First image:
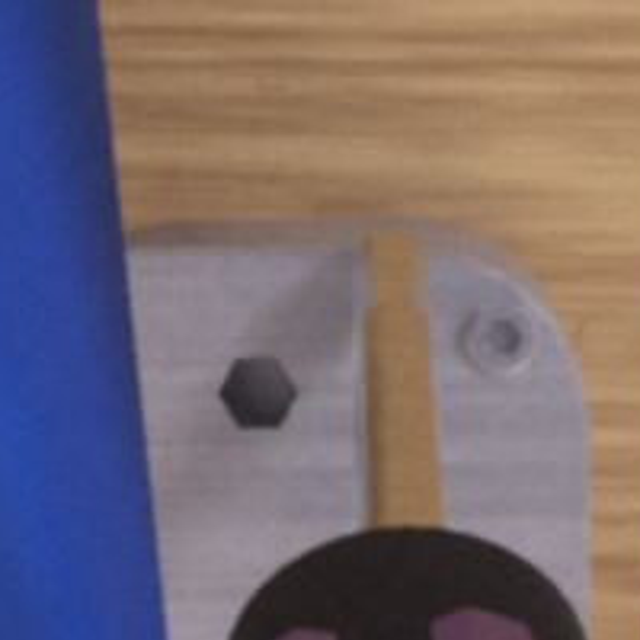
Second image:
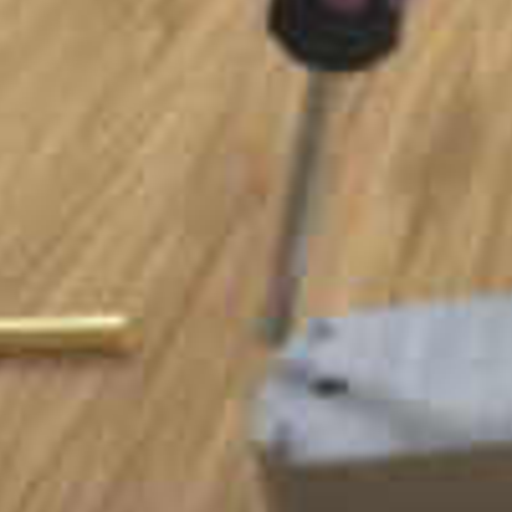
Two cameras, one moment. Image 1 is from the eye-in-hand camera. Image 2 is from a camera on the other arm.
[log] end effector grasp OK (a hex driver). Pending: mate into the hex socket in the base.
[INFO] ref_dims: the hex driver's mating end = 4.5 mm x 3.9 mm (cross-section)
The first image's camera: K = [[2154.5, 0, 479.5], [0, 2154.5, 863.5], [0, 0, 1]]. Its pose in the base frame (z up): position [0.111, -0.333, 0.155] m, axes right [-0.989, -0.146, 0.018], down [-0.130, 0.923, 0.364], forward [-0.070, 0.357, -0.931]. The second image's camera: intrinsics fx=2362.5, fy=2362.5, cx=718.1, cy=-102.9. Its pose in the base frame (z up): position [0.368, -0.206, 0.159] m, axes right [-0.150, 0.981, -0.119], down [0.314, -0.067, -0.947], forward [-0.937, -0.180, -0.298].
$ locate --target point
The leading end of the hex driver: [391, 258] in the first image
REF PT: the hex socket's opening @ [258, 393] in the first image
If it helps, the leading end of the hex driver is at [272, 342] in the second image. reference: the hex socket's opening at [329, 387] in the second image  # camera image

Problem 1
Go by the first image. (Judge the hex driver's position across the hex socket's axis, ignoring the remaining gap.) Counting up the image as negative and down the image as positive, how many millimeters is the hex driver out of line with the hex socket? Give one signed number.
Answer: -8 mm
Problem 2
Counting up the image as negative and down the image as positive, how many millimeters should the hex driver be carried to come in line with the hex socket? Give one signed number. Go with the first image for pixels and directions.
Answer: +8 mm
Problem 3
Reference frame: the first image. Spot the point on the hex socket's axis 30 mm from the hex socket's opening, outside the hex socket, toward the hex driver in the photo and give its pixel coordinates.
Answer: [210, 491]
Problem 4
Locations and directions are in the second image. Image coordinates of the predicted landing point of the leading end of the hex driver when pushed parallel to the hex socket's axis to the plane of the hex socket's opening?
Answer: [275, 360]
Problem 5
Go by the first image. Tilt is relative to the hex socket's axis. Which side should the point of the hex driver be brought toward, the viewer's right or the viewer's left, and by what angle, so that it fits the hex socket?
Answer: The viewer's right, 1.8°
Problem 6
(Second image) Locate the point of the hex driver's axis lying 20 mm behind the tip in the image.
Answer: [299, 200]
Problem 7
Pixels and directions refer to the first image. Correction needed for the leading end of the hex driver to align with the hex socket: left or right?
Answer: Left
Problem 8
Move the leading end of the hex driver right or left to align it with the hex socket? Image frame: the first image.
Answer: Left
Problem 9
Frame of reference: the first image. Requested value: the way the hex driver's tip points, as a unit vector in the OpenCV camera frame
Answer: [-0.05, -0.66, 0.75]
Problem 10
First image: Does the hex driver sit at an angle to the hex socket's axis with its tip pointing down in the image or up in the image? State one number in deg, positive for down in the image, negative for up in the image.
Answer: -19.7
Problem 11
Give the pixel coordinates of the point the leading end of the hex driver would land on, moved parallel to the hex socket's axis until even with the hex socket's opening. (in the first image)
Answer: [392, 254]
